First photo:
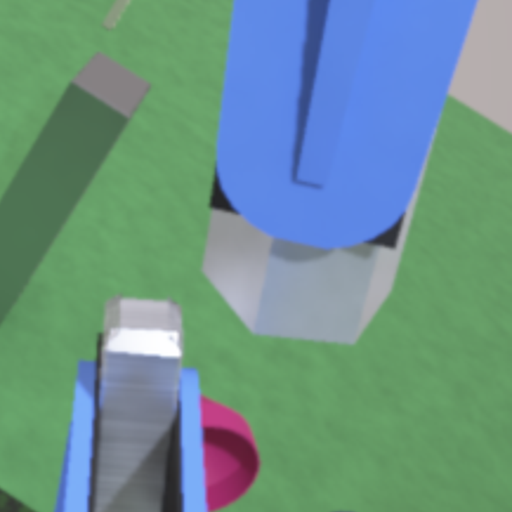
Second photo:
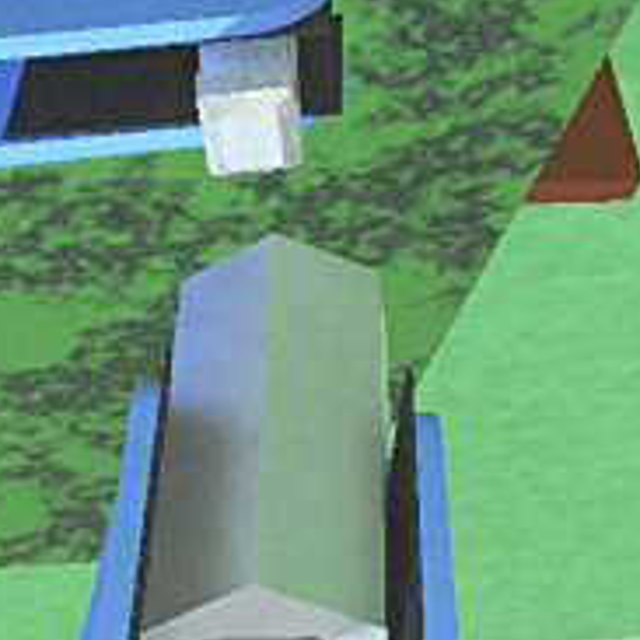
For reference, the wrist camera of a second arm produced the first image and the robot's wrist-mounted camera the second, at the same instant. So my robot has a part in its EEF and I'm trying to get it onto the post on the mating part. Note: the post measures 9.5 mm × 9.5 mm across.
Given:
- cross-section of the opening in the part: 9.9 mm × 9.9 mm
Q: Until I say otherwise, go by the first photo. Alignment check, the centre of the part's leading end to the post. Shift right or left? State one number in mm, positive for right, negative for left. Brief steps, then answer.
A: Leading end at [295, 282], post at [144, 314]
Gap along the axis ≈ 5.6 mm
Pushed straight on, it lands at [289, 319]
Its miss has a component of 144.7 px right
Scale that way ≈ 8.32 px/mm
Offset = 144.7 / 8.32 = 17.4 mm
Answer: -17.4
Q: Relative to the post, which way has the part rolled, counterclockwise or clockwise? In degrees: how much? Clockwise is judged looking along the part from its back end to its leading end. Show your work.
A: Across its leading end, its midline runs from [207, 273] to [384, 291]
Matched to the post, that would run from [207, 274] to [384, 290]
So it's rolled about 1° clockwise
Answer: clockwise, 1°
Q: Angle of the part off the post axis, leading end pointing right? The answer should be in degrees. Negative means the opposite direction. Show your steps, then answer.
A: Leading end at [295, 282]
10 mm back along its center line: [310, 216]
If it were straight, that would be at [307, 213]
The difference has a component of 3.2 px right
At about 8.85 px/mm, that's 3.2 / 8.85 = 0.4 mm
Its back end leans asin(0.4 / 10) = 2° that way, so its leading end points left
Answer: -2
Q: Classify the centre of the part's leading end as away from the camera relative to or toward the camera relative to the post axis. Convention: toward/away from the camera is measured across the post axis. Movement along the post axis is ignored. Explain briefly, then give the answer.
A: The first photo: leading end at [295, 282], post at [144, 314]
The second photo: leading end at [285, 317], post at [251, 142]
Let g be the gap along the axis, d the offset away from the first photo's camera, and s the offset to the right in the first photo
s ≈ 17.4 mm
In the first photo it looks 5.7 mm out along the axis: 0.77 g + 0.63 d - 0.05 s = 5.7
In the second photo it looks 3.2 mm across the axis (right is positive): 1.0 d - 0.01 s = 3.2
Solving: g = 5.8 mm, d = 3.4 mm
Answer: away
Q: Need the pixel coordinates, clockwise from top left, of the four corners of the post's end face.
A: [113, 292], [175, 296], [177, 338], [111, 333]
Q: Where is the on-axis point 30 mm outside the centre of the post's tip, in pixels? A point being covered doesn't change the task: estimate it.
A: [164, 99]
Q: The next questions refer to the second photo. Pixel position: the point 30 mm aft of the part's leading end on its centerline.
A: [274, 559]
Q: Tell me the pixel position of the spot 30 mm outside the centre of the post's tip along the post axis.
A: [254, 351]
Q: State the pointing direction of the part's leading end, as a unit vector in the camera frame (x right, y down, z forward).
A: [0.07, -0.52, 0.85]
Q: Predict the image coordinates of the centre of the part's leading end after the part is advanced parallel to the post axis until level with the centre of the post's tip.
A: [284, 281]
